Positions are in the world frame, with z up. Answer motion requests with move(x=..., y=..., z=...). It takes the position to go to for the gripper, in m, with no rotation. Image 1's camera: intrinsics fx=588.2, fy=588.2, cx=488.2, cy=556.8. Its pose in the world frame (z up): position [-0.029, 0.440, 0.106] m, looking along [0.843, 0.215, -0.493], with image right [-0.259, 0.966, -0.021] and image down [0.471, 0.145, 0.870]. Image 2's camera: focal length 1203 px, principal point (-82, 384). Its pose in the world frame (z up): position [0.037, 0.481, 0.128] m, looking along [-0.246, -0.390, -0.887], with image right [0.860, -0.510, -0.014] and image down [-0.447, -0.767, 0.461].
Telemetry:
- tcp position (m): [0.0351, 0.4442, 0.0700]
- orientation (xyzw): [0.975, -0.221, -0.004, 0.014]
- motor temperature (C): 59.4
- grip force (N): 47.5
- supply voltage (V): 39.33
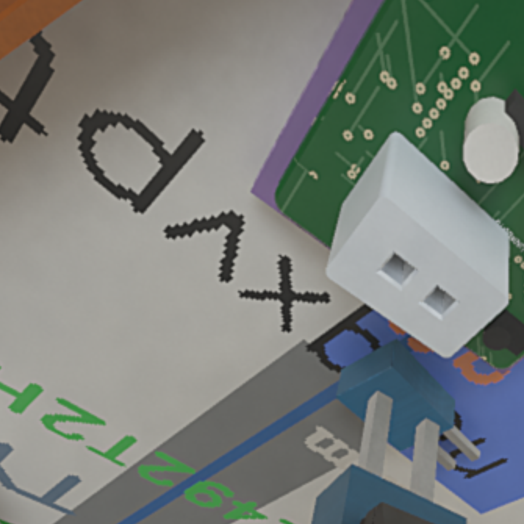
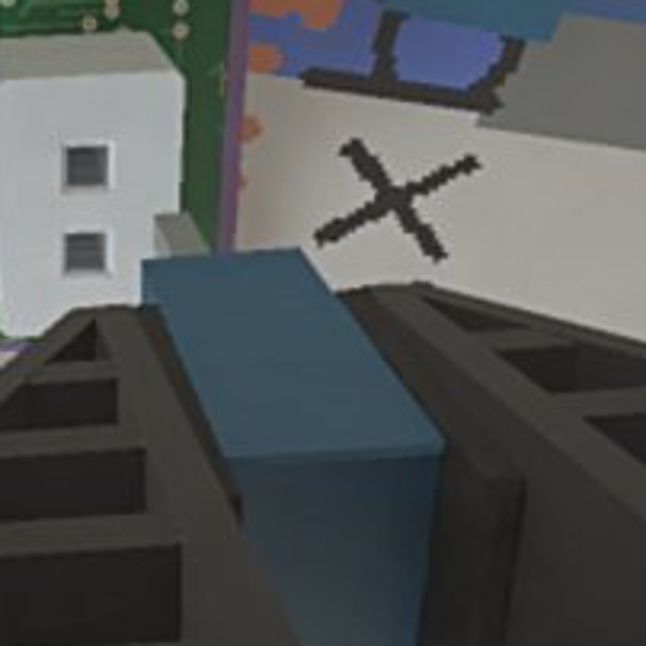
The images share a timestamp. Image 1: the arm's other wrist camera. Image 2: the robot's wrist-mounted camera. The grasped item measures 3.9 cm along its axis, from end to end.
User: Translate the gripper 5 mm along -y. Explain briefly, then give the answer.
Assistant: Now at [0.0351, 0.4442, 0.0700]
Move by [0.0000, -0.0050, 0.0000]
x: 0.0351 + 0.0000 = 0.0351
y: 0.4442 - 0.0050 = 0.4392
z: 0.0700 + 0.0000 = 0.0700
Answer: move(x=0.0351, y=0.4392, z=0.0700)
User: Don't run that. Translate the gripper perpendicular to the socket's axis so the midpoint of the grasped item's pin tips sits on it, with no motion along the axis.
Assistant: move(x=0.0310, y=0.4438, z=0.0700)
